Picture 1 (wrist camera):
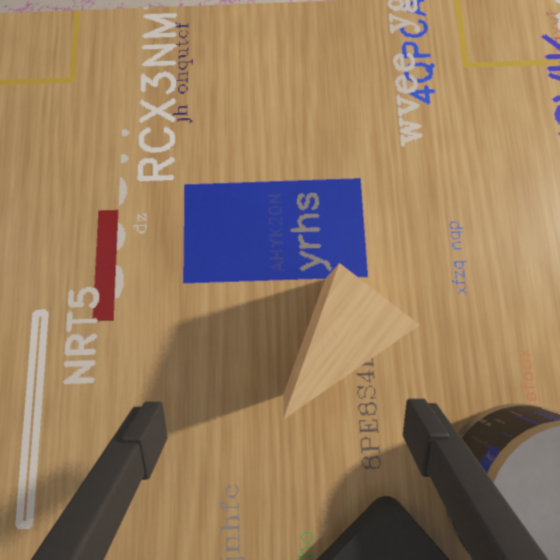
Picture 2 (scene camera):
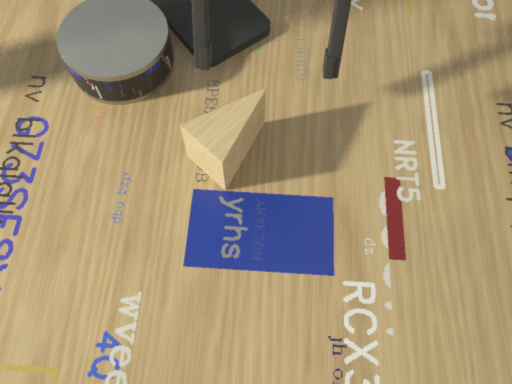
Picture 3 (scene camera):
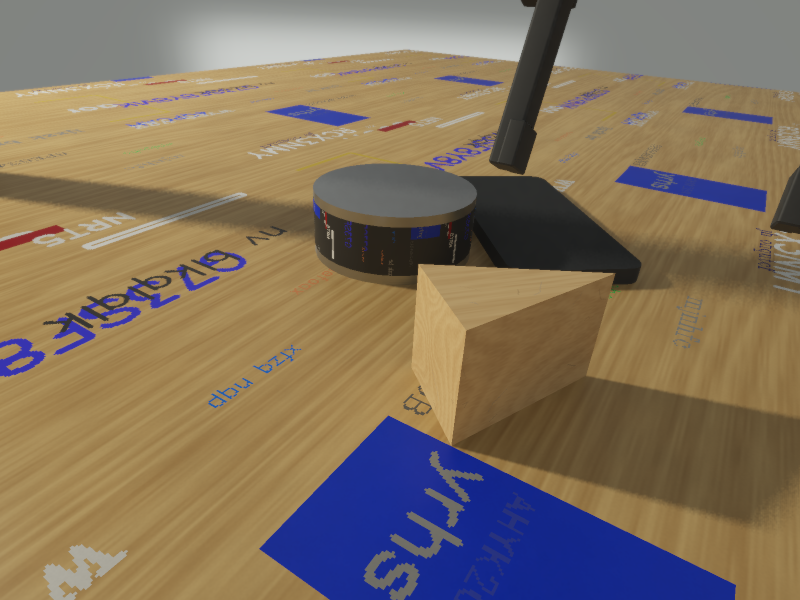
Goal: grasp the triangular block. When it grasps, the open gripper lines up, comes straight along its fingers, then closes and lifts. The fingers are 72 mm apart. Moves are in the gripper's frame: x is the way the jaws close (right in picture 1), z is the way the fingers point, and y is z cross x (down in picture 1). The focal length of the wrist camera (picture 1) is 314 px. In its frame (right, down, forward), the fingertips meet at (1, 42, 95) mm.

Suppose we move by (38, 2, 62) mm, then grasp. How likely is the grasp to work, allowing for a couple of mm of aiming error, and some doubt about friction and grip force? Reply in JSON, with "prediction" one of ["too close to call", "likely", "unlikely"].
{"prediction": "likely"}

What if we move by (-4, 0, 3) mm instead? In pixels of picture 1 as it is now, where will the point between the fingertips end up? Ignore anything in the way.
(270, 412)

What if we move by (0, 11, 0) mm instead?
(284, 447)

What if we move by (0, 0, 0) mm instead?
(284, 418)
